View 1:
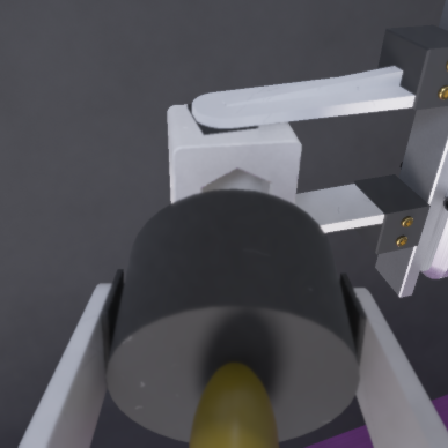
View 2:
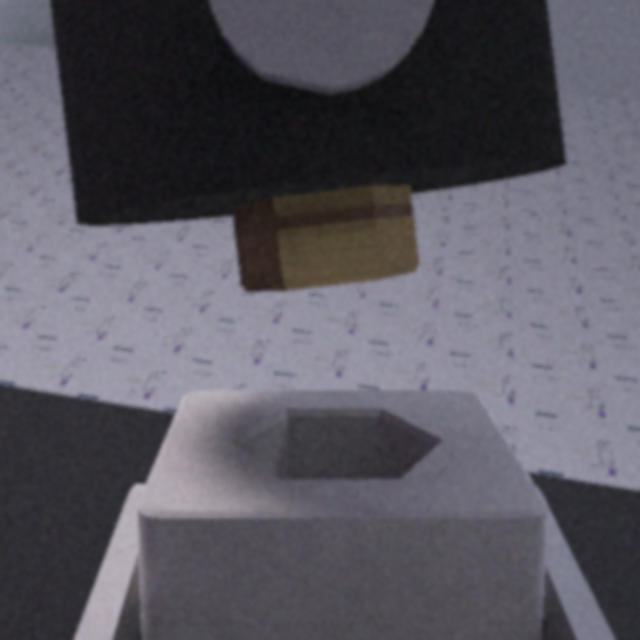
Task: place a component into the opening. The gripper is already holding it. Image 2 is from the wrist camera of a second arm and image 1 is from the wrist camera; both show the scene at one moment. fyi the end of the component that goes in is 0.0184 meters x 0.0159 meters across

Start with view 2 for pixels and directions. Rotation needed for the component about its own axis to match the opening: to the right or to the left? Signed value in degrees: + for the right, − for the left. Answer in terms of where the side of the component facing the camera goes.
-1

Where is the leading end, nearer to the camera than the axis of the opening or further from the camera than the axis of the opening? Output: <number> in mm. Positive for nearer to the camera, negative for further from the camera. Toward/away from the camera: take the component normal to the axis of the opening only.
-4.0

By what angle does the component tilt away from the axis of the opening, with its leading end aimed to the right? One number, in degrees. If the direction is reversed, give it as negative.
7

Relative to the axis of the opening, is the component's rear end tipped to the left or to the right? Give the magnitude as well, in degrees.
Left, 7 degrees

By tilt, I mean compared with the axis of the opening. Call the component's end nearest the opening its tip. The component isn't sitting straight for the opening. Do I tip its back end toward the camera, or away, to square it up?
Toward

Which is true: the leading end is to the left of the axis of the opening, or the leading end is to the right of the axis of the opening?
Left

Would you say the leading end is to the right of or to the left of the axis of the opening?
Left

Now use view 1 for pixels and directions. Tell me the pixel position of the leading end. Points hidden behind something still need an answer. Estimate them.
[230, 243]

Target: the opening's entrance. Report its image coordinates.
[236, 202]

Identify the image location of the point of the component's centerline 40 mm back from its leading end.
[232, 425]

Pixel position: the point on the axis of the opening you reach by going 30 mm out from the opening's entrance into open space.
[262, 288]

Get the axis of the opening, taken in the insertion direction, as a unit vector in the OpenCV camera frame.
[-0.15, -0.53, 0.83]

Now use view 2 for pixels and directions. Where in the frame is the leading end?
[331, 282]

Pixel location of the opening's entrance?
[336, 440]

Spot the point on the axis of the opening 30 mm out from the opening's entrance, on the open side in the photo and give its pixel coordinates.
[338, 135]

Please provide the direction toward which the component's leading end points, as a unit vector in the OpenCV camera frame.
[0.12, 0.99, 0.00]

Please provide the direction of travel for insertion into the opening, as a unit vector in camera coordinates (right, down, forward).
[0.00, 0.99, 0.15]

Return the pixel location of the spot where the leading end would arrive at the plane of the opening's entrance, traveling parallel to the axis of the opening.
[330, 425]

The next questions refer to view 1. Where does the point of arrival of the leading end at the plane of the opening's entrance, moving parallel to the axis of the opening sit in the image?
[220, 205]
